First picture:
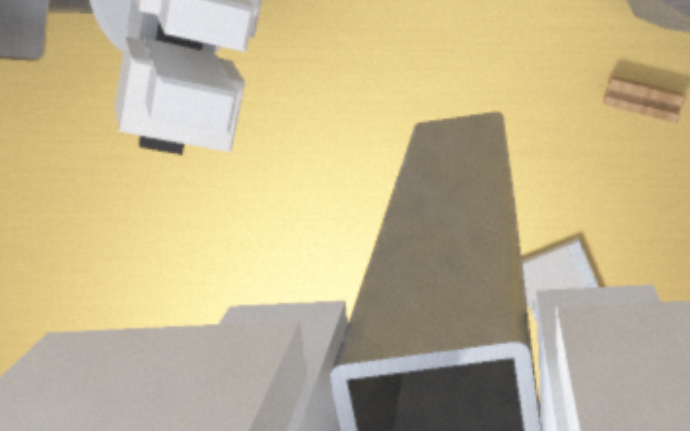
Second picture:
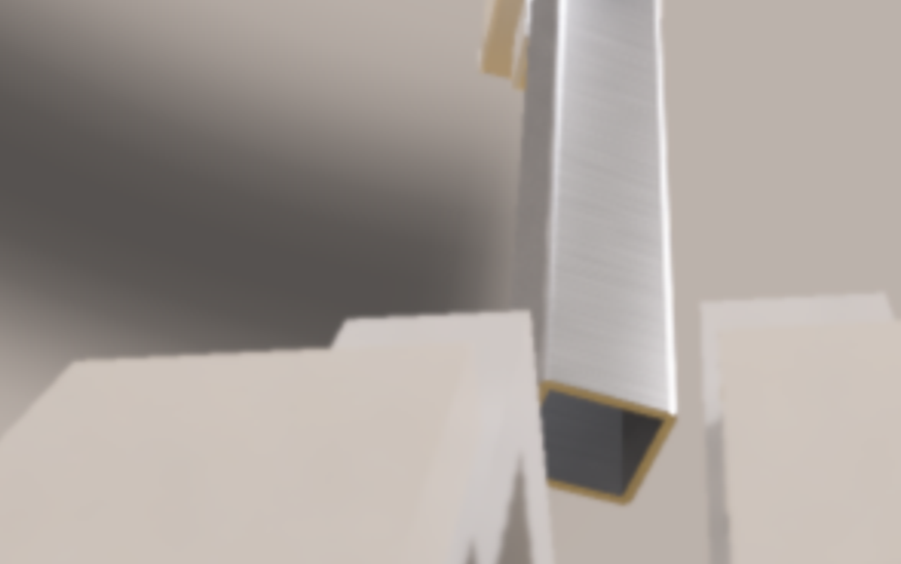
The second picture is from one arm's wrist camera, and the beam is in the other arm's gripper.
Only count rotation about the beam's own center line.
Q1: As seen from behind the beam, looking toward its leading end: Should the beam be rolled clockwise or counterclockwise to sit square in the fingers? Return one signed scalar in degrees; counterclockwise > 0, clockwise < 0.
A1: -5
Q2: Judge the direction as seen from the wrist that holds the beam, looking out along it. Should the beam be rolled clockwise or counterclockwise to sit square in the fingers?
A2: clockwise
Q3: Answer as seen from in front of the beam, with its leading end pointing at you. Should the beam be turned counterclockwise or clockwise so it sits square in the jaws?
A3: counterclockwise
